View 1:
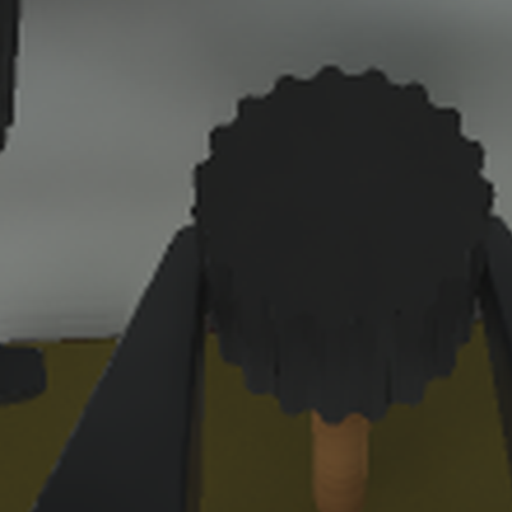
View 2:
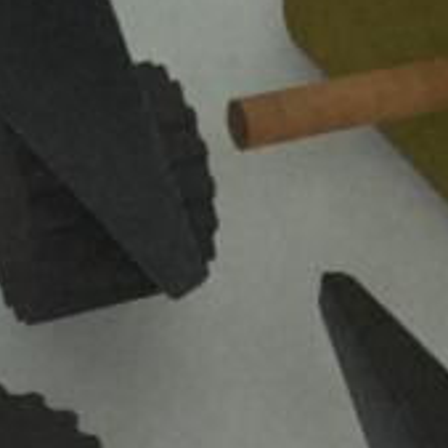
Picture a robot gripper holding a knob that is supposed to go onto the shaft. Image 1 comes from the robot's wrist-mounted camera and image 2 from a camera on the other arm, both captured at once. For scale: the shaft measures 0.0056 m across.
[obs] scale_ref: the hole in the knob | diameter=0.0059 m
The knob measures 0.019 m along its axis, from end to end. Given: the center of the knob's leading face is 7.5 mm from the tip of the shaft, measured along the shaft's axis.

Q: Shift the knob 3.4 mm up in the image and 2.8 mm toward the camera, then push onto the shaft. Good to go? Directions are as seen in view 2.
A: Yes. It's already straight, so go ahead.
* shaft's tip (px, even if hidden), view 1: (341, 379)
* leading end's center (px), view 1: (341, 299)
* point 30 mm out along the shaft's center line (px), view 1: (342, 216)
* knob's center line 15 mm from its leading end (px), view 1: (342, 214)
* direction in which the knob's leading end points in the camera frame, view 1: [0.00, 0.50, 0.87]
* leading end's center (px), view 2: (170, 173)
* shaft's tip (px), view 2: (237, 125)
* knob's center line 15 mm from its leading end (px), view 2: (35, 203)
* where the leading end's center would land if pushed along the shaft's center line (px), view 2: (234, 159)
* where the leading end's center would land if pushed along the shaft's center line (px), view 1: (341, 335)
